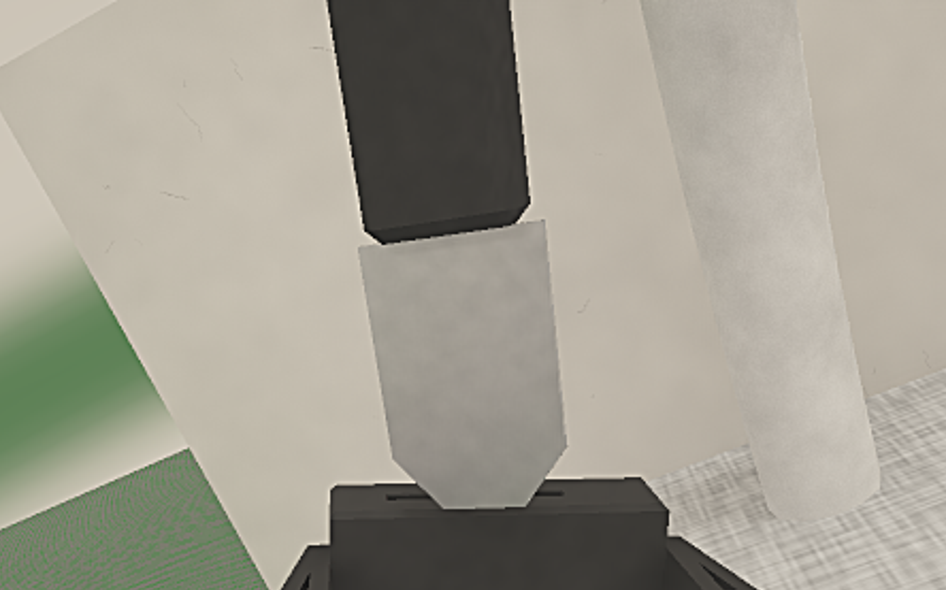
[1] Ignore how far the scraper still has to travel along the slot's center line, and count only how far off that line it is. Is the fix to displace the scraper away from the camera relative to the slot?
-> Yes

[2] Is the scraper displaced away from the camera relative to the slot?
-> No

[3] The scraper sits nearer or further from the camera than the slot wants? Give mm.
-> Nearer, 13.9 mm.

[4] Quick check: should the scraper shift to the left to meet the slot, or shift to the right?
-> It should shift to the left.

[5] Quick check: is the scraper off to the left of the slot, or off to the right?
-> It's off to the right.

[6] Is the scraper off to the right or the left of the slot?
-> It's off to the right.

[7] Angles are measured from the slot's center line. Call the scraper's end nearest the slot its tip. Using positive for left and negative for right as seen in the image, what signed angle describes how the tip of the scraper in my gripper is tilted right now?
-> -8.4°

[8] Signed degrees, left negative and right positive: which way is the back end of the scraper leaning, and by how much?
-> -8.4°

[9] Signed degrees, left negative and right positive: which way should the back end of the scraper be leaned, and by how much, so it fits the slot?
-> +8.4°
